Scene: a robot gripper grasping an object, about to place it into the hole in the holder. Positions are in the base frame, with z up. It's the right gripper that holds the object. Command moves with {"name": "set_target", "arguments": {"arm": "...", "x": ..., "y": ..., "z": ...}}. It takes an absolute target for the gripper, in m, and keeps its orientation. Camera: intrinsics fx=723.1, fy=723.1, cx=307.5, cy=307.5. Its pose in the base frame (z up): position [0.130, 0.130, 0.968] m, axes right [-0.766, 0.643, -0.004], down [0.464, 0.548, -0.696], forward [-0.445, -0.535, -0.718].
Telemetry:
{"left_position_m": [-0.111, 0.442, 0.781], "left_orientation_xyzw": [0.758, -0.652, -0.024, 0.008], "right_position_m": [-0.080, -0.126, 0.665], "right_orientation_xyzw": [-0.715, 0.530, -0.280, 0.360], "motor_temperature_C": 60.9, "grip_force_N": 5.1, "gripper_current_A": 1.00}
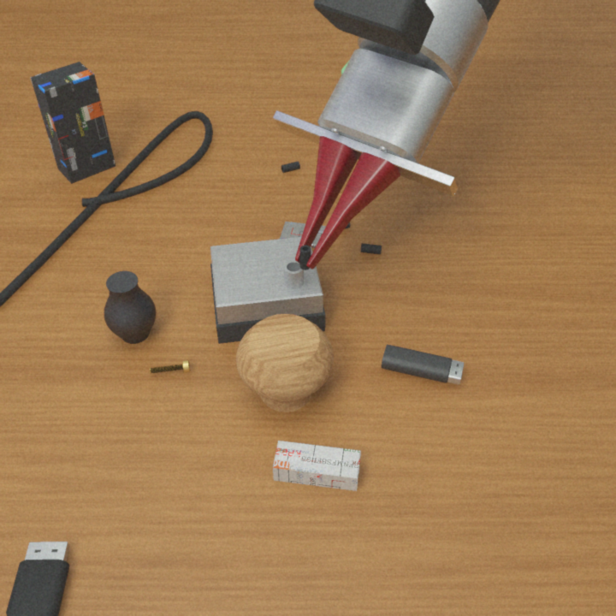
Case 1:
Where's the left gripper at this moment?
[-0.111, 0.442, 0.781]
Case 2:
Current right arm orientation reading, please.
[-0.715, 0.530, -0.280, 0.360]
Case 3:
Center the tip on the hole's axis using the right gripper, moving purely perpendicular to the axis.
{"name": "set_target", "arguments": {"arm": "right", "x": -0.075, "y": -0.131, "z": 0.665}}
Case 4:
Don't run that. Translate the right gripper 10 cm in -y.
{"name": "set_target", "arguments": {"arm": "right", "x": -0.080, "y": -0.226, "z": 0.665}}
